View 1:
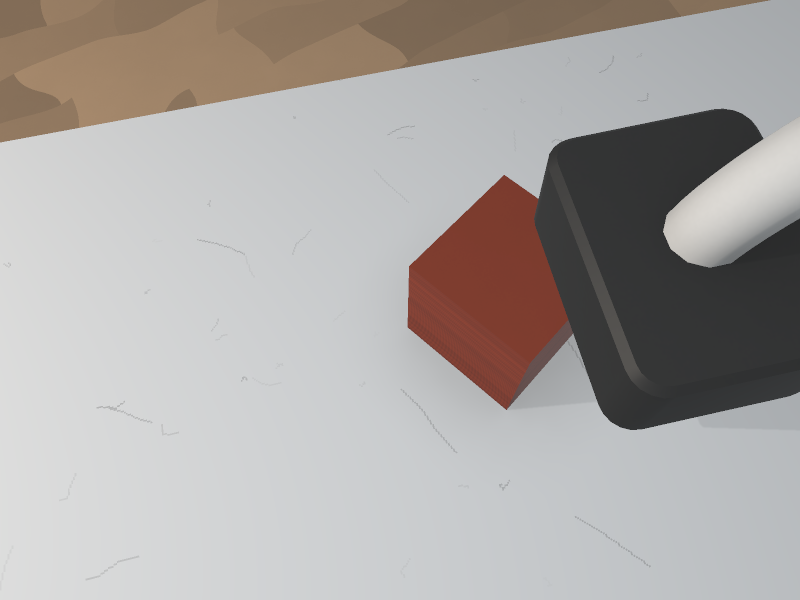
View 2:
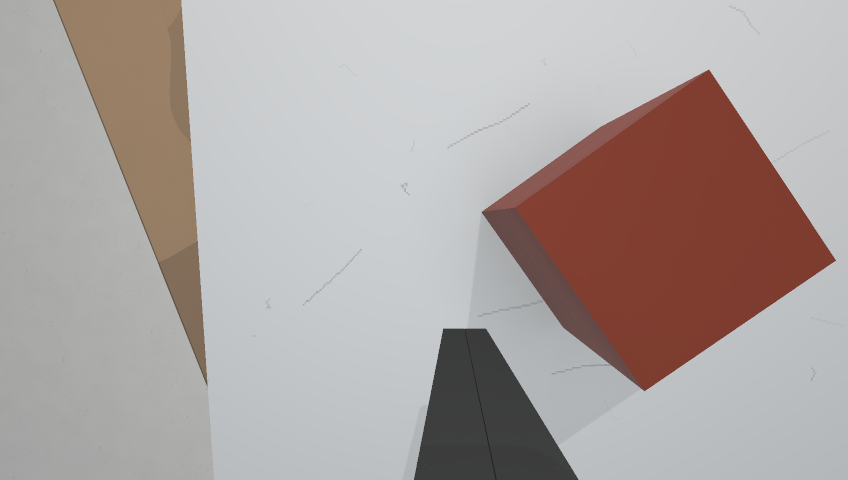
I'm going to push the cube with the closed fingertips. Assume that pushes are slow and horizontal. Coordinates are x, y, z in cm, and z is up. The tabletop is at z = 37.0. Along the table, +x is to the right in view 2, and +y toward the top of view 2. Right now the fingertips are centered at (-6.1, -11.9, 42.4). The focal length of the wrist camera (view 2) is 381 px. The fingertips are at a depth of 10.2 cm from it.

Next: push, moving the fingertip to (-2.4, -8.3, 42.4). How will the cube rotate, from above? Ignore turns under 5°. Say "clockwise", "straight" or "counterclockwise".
clockwise
